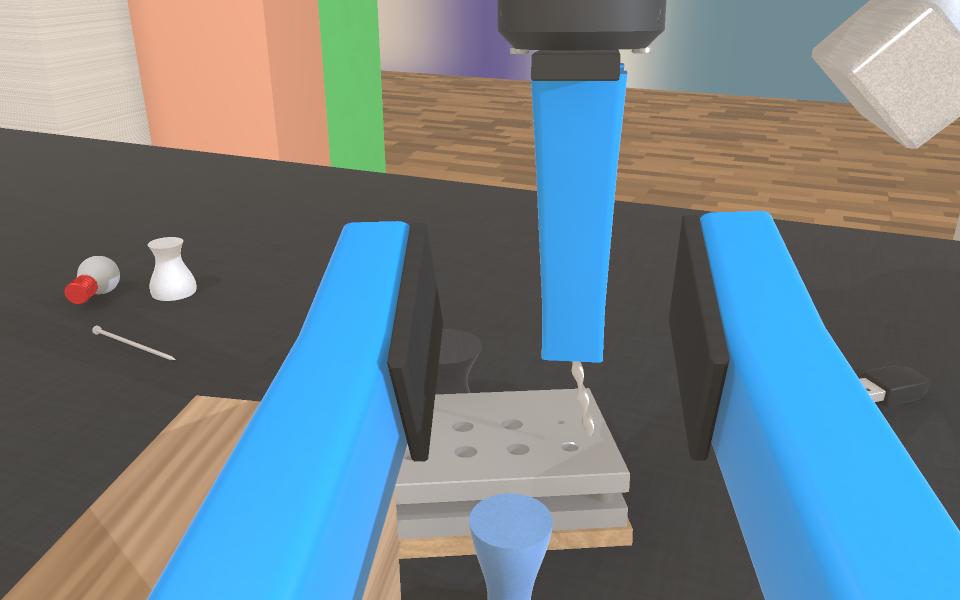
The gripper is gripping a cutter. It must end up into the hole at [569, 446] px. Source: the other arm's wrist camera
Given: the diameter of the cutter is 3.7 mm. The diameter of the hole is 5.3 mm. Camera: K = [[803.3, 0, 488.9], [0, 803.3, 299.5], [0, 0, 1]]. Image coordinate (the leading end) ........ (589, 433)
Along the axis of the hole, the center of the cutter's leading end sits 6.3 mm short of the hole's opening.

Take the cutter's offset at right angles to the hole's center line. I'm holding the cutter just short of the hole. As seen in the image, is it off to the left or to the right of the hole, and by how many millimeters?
To the right, 6.3 mm
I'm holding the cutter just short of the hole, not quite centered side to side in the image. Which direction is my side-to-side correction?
Leftward.
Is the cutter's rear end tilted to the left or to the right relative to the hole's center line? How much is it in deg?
Left, 12 deg
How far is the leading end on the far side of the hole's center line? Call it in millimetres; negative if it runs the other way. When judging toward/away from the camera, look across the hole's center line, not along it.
-2.0
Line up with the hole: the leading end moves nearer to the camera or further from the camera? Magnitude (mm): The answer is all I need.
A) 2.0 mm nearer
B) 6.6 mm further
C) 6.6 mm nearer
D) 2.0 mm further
D
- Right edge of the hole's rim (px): (577, 447)
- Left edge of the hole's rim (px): (561, 446)
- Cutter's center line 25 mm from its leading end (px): (576, 364)
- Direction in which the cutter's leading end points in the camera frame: [0.21, 0.93, 0.32]
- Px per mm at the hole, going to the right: 3.1
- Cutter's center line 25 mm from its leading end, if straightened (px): (592, 362)
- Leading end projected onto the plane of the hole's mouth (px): (589, 451)
